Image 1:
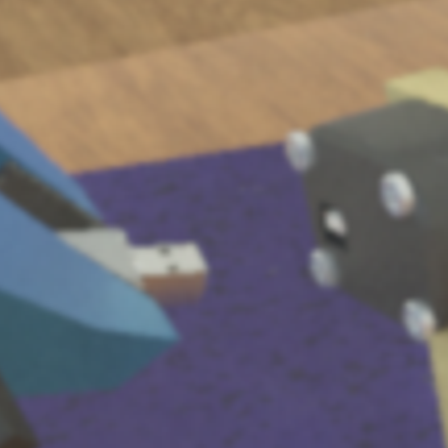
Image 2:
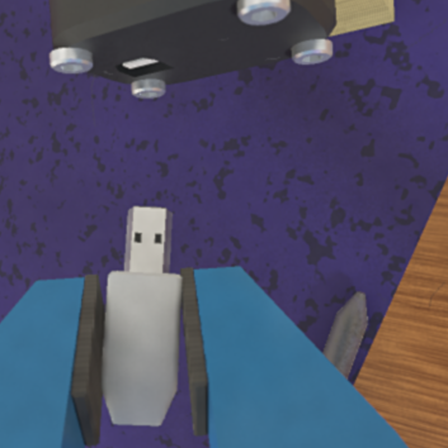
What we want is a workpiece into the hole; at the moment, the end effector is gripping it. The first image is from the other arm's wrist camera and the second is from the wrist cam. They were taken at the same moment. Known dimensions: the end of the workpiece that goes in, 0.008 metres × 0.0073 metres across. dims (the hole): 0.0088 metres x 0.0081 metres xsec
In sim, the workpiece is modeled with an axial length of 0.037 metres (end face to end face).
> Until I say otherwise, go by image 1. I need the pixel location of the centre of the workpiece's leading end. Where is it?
[196, 272]
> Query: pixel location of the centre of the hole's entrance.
[332, 225]
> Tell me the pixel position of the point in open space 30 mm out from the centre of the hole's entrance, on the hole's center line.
[173, 278]
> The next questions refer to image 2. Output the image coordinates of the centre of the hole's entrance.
[141, 67]
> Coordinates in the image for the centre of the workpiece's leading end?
[150, 211]
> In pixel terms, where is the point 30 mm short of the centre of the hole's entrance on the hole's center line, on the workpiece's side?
[153, 235]
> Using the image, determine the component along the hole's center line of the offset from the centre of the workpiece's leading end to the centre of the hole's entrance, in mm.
26
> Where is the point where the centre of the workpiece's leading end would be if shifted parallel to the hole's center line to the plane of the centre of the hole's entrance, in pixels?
[140, 68]
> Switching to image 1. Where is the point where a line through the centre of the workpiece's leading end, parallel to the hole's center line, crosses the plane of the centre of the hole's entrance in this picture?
[331, 227]
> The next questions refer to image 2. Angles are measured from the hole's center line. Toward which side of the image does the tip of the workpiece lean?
Right
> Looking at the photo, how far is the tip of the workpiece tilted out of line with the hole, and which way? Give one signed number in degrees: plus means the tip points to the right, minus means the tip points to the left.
7°
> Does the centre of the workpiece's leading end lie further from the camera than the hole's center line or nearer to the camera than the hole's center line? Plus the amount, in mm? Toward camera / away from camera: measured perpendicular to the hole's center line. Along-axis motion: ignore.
1 mm further
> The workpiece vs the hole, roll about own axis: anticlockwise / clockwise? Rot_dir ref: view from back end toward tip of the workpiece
Clockwise
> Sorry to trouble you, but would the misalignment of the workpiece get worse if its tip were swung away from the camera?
Yes
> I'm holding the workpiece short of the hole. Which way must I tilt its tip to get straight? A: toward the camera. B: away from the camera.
A
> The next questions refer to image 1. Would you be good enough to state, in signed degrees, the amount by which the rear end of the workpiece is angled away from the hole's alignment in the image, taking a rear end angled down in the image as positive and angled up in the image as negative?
-13°
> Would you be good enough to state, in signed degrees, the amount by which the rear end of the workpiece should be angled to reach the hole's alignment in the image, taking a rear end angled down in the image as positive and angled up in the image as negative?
+13°
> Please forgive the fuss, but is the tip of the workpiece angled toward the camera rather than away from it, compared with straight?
No
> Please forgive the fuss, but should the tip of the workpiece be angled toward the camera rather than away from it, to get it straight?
Yes
